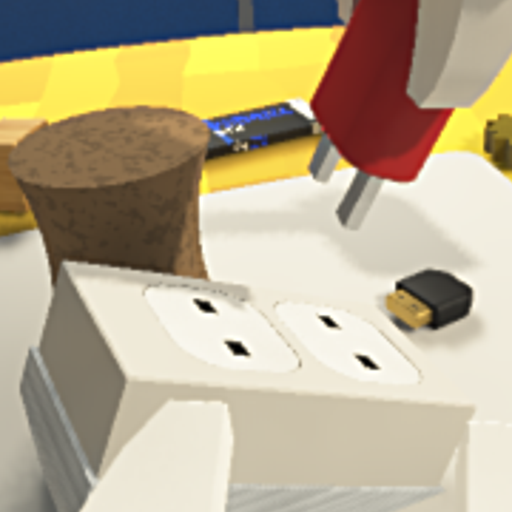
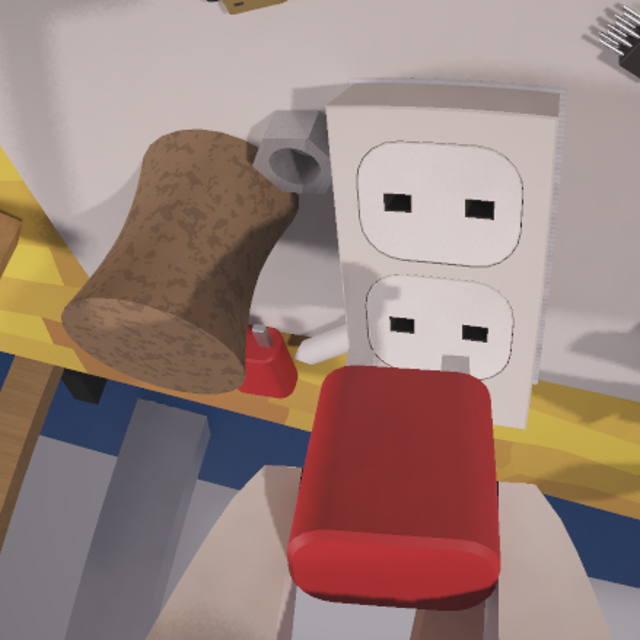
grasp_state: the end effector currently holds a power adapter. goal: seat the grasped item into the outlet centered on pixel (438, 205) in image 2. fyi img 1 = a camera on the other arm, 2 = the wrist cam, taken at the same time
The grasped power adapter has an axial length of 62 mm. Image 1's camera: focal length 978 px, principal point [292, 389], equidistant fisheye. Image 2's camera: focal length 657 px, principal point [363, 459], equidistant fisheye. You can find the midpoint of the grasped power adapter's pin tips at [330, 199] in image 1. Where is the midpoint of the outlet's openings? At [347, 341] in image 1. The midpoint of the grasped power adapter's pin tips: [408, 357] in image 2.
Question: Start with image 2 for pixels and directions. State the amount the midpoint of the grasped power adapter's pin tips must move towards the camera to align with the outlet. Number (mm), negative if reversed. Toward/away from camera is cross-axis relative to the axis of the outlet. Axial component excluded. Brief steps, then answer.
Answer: Image 2: leading end at [408, 357], outlet at [438, 205]
Image 1: leading end at [330, 199], outlet at [347, 341]
Let g be the gap along the axis, d the offset away from image 2's camera, and s the offset to the right in image 2
s ≈ 7.7 mm
In image 2 it looks 35.2 mm out along the axis: 0.43 g + 0.9 d - 0.05 s = 35.2
In image 1 it looks 31.1 mm out along the axis: 0.93 g - 0.11 d - 0.34 s = 31.1
Solving: g = 38.7 mm, d = 21.0 mm
Answer: 21.0

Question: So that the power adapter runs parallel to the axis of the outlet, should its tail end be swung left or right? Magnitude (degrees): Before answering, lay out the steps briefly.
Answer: Leading end at [408, 357]
50 mm back along its center line: [396, 525]
If it were straight, that would be at [347, 517]
The difference has a component of 48.0 px right
At about 5.47 px/mm, that's 48.0 / 5.47 = 8.8 mm
Its tail end leans asin(8.8 / 50) = 10° that way, so its leading end points left
Answer: 10° left

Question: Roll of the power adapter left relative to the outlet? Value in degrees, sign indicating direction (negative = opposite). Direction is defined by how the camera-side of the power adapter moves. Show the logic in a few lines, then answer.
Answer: Across its leading end, its midline runs from [348, 353] to [468, 361]
Matched to the outlet, that would run from [348, 357] to [468, 358]
So it's rolled about 4° right
Answer: -4
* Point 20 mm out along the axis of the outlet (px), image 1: [374, 277]
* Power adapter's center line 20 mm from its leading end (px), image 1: [365, 132]
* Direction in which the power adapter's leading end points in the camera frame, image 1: [-0.40, 0.73, 0.55]
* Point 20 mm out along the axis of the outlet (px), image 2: [423, 237]
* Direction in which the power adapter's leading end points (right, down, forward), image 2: [0.09, -0.72, 0.69]
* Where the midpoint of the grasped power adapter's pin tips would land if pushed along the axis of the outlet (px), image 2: [438, 278]
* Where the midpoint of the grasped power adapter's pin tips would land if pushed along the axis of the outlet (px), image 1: [278, 333]
